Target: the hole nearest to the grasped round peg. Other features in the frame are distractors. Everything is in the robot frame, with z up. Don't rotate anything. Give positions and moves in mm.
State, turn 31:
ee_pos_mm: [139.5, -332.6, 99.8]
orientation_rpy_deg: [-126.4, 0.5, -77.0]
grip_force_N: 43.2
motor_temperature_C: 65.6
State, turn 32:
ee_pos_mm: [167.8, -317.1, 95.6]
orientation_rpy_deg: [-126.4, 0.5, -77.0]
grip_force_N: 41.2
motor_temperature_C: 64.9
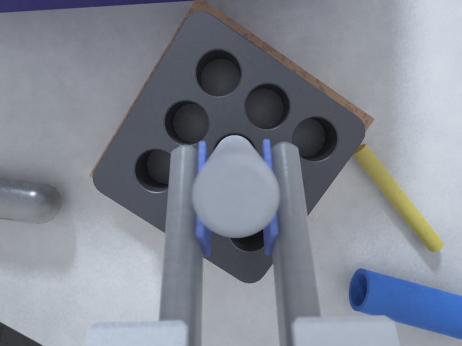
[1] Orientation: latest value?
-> [-126.4, 0.5, -77.0]
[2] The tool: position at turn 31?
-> [139.5, -332.6, 99.8]
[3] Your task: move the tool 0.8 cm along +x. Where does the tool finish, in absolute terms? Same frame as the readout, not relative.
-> [175.8, -317.1, 95.6]
